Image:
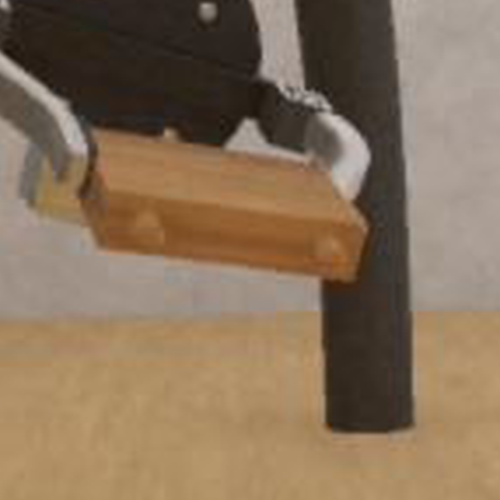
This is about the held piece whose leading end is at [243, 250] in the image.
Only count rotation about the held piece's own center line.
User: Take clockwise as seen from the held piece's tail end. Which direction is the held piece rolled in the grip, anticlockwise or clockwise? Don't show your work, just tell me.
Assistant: clockwise
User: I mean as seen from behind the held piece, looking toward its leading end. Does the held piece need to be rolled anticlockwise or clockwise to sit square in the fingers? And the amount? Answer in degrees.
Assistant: anticlockwise, 7°
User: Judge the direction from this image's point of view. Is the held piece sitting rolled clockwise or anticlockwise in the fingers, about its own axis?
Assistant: anticlockwise
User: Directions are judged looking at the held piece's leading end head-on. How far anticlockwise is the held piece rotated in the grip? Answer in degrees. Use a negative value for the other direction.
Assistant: 7
